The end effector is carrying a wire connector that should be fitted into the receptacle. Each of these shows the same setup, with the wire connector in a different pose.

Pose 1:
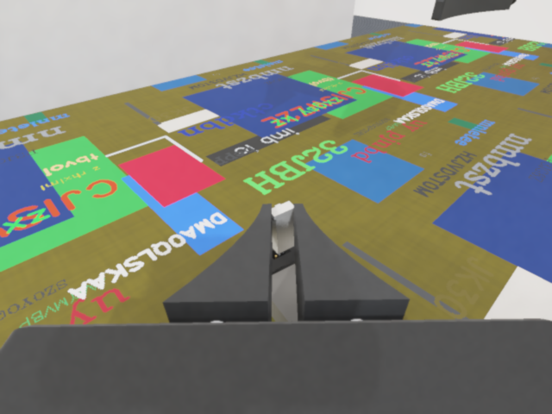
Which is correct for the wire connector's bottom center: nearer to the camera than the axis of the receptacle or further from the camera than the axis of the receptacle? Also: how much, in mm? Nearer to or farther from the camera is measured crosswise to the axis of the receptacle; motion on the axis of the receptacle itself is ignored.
Further, 0.1 mm
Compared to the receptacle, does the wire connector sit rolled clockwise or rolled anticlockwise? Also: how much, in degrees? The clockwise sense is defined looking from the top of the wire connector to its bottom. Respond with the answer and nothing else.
Clockwise, 1.1°
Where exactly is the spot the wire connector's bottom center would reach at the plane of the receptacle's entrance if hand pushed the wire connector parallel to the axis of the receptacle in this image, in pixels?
(283, 251)

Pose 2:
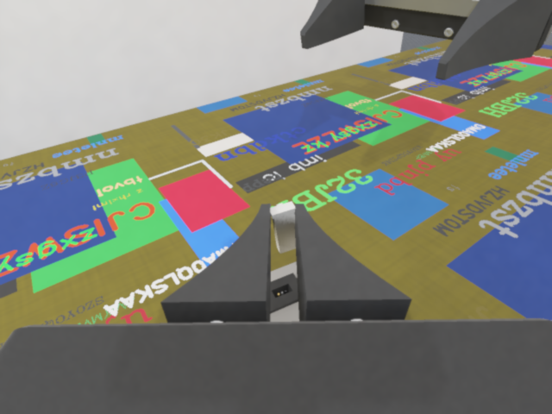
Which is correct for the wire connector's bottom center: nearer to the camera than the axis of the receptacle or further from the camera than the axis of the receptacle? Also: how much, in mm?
Further, 1.8 mm
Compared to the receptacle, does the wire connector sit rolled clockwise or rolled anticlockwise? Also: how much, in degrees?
Clockwise, 6.2°
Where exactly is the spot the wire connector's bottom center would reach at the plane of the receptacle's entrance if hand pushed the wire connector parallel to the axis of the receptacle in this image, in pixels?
(289, 287)

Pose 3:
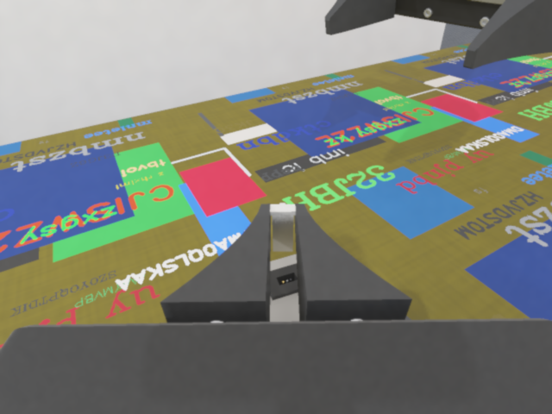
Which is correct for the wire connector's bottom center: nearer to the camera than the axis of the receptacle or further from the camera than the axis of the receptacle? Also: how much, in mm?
Nearer, 0.2 mm
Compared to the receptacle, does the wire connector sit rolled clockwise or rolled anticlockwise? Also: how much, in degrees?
Clockwise, 18.8°
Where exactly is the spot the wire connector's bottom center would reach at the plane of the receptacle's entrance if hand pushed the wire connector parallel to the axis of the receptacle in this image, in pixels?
(284, 279)

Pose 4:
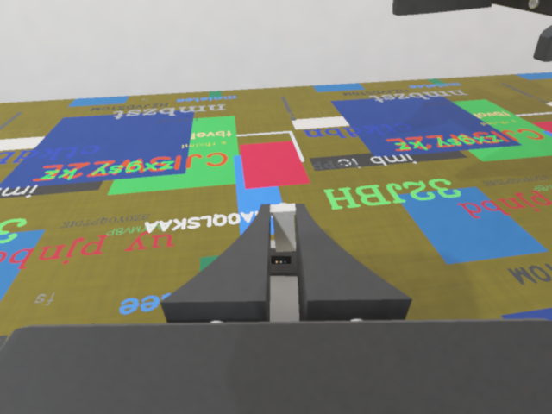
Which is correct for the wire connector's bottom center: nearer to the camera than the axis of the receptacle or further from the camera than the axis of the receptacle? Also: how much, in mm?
Nearer, 1.2 mm
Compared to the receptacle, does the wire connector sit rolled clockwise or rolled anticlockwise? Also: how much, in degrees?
Anticlockwise, 1.7°
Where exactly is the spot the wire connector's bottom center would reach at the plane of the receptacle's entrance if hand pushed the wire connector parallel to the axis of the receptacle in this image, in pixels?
(285, 261)

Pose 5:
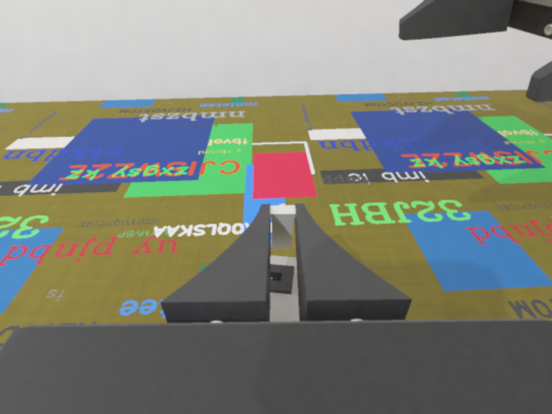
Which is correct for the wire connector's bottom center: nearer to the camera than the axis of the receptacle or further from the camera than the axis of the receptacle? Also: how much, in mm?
Further, 2.3 mm
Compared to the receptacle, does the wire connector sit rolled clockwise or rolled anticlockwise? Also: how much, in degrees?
Anticlockwise, 9.2°
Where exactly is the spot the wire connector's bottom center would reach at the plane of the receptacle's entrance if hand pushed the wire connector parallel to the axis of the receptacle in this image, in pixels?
(281, 272)

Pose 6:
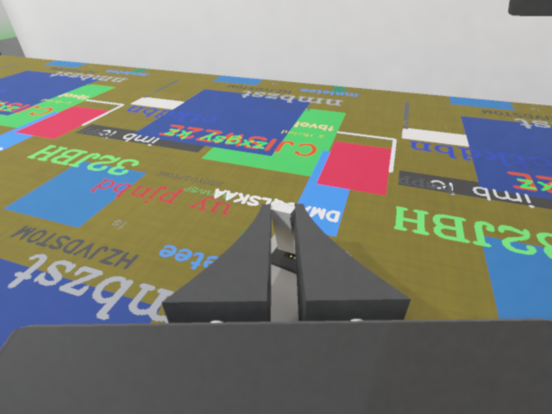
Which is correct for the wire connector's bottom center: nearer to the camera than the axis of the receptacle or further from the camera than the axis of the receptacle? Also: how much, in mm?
Nearer, 0.3 mm
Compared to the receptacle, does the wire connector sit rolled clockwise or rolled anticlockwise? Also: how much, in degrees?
Clockwise, 1.3°
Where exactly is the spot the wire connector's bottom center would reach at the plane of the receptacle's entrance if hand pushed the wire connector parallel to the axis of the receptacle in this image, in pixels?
(288, 255)
